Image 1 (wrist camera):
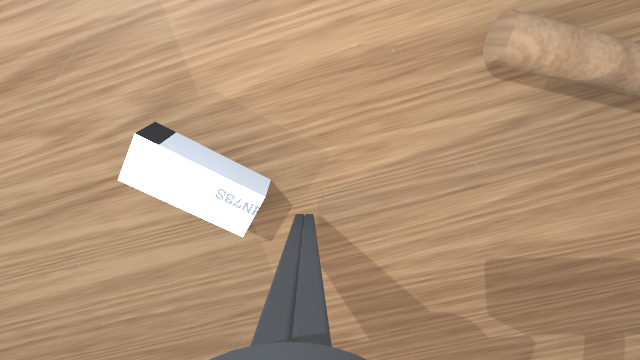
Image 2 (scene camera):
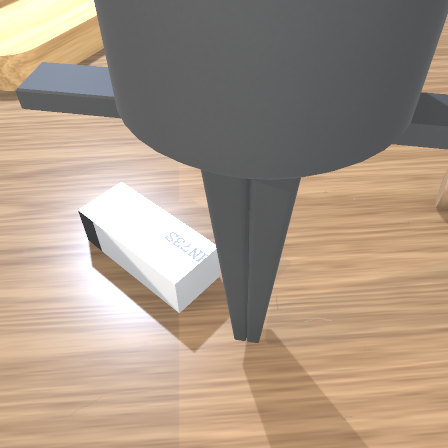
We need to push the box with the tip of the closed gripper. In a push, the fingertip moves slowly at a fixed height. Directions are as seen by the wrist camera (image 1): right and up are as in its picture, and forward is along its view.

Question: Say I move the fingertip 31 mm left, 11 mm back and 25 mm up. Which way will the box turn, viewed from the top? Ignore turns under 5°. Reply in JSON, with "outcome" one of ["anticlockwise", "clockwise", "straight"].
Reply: {"outcome": "anticlockwise"}

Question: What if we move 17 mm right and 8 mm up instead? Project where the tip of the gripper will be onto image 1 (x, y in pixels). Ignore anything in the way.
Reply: (335, 213)

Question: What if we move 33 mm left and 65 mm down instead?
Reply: (245, 345)

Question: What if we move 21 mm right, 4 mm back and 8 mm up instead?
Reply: (343, 214)
